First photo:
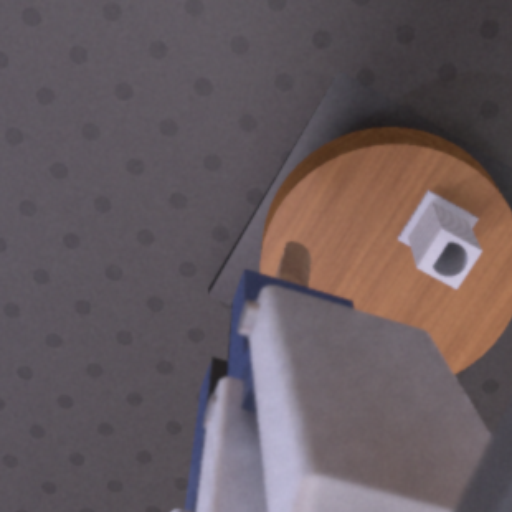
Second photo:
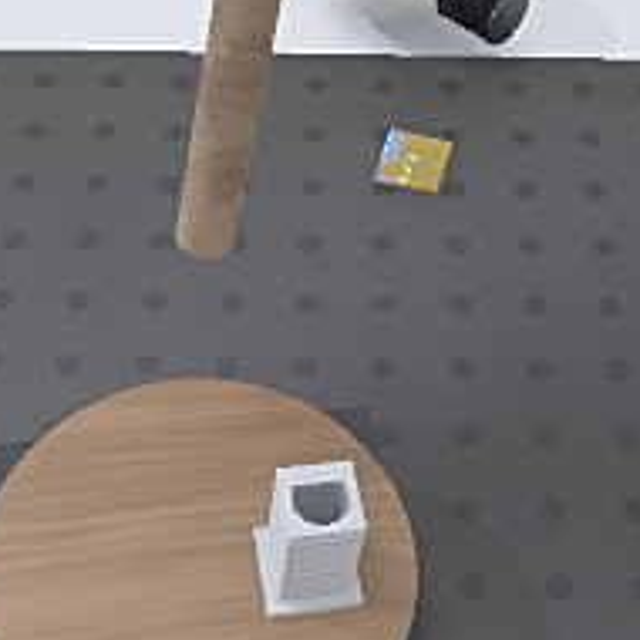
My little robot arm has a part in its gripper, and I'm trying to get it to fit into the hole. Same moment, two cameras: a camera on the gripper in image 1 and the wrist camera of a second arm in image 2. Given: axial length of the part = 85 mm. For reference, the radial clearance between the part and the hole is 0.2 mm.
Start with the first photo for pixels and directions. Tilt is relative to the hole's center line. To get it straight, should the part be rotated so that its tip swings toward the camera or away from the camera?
Toward the camera

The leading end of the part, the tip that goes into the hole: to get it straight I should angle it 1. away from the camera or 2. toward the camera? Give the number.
2

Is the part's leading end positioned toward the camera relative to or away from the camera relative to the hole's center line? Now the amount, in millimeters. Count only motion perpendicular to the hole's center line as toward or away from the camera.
Toward, 14.9 mm

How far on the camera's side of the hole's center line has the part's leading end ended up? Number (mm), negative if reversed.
14.9

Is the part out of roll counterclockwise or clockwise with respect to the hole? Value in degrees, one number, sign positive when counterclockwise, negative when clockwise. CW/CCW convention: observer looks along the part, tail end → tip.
10

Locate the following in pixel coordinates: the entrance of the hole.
[449, 259]

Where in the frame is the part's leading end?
[291, 260]

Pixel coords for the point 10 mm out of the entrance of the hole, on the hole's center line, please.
[454, 273]

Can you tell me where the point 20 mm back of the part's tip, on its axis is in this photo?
[288, 278]

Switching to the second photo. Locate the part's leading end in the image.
[205, 239]

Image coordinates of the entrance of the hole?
[320, 498]

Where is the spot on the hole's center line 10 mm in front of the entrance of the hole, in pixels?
[326, 466]

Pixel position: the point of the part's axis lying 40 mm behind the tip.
[240, 37]

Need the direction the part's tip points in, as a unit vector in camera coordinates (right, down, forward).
[-0.22, 0.68, 0.70]

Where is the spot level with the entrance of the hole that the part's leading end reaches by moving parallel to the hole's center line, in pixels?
[202, 309]

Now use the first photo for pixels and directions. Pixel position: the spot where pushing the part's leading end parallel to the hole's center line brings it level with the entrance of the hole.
[292, 234]
